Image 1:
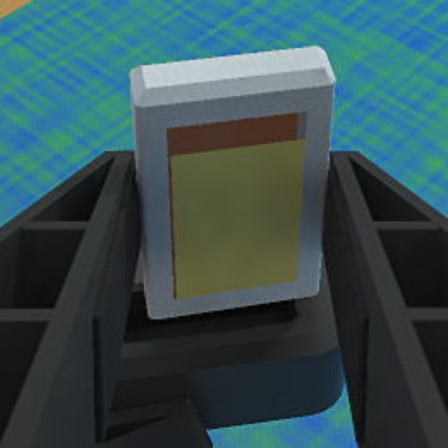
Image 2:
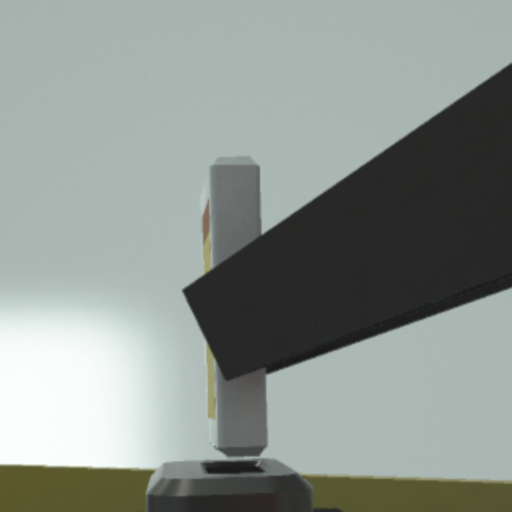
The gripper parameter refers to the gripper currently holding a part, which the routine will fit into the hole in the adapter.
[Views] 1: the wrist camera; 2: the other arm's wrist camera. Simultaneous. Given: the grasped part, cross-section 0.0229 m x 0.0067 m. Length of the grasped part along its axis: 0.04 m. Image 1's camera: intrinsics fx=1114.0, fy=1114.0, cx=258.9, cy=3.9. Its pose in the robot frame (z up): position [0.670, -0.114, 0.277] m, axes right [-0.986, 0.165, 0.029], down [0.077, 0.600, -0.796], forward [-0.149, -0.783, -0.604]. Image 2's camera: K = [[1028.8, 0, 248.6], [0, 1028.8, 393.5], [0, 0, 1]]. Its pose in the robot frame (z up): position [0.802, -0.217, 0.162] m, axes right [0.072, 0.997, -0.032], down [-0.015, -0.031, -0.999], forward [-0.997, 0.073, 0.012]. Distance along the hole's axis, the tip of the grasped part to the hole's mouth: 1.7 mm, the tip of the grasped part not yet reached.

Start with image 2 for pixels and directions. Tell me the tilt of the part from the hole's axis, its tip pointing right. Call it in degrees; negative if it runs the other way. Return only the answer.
0.0
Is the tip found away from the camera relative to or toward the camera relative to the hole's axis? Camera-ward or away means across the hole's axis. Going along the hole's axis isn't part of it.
away
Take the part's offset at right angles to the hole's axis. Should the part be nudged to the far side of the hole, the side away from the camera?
No
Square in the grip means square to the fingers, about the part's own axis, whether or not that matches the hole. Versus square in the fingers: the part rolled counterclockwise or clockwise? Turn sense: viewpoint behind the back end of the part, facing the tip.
counterclockwise
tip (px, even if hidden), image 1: (231, 294)
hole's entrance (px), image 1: (205, 303)
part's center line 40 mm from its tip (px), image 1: (232, 68)
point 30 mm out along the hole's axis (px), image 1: (203, 144)
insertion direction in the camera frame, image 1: [-0.02, 0.79, 0.61]
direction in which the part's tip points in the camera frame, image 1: [-0.02, 0.79, 0.61]
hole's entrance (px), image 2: (236, 466)
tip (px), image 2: (236, 453)
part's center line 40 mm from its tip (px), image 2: (227, 174)
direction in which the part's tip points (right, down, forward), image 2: [0.03, 1.00, 0.00]
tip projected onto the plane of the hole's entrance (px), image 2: (236, 465)
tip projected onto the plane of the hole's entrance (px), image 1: (231, 302)
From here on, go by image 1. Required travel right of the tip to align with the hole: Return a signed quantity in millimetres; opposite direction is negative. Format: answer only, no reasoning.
-3
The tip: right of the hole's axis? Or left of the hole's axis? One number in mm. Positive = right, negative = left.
3
